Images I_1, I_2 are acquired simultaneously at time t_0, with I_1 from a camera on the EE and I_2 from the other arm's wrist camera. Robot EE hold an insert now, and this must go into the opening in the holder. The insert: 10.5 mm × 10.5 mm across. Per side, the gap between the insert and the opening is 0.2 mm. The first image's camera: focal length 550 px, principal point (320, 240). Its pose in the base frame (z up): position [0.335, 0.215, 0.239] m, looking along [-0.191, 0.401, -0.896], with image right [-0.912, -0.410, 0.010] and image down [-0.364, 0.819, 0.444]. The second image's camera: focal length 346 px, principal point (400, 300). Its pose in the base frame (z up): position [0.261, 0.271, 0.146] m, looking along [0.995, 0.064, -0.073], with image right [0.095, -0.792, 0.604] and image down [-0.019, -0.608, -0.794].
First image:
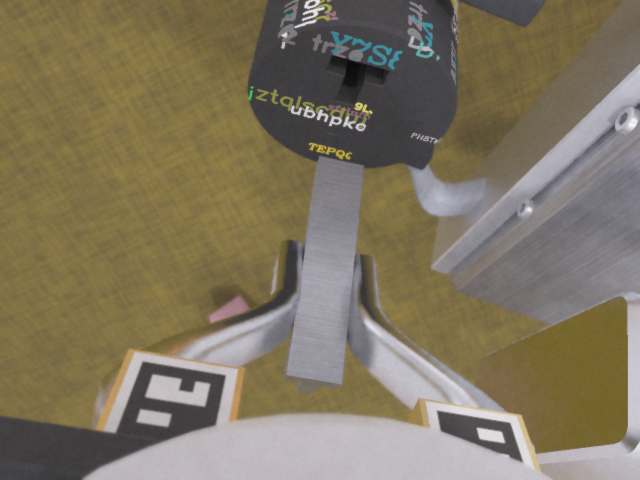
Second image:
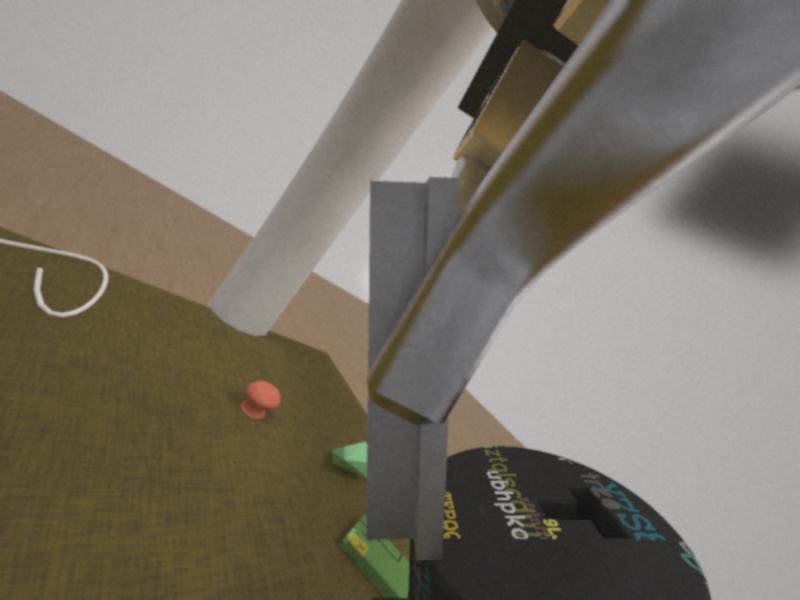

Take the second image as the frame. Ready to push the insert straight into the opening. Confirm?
Not yet. Turn the insert 2° clockwise, as seen from its tail end. Shift the insert 0.0260 m right and 0.0136 m farther from the camera. Then slide it straight in.
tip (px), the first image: (336, 173)
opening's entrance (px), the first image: (352, 84)
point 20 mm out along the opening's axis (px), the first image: (341, 169)
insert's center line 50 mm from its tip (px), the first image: (309, 383)
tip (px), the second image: (401, 529)
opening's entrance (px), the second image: (574, 509)
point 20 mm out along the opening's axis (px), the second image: (586, 395)
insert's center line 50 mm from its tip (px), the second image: (410, 188)
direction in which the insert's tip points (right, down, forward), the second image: [-0.02, 0.99, 0.14]
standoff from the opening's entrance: 0.0002 m
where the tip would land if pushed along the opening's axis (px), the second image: (401, 530)
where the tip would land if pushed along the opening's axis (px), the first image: (336, 173)

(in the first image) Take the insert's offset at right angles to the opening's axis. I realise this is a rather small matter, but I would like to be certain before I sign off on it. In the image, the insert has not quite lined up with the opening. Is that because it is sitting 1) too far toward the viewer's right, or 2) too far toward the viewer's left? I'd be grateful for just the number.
2

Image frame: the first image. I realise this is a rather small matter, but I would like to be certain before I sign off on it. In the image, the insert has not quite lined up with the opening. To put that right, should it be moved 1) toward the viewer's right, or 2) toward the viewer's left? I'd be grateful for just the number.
1

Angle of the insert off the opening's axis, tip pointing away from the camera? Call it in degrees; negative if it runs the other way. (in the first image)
0
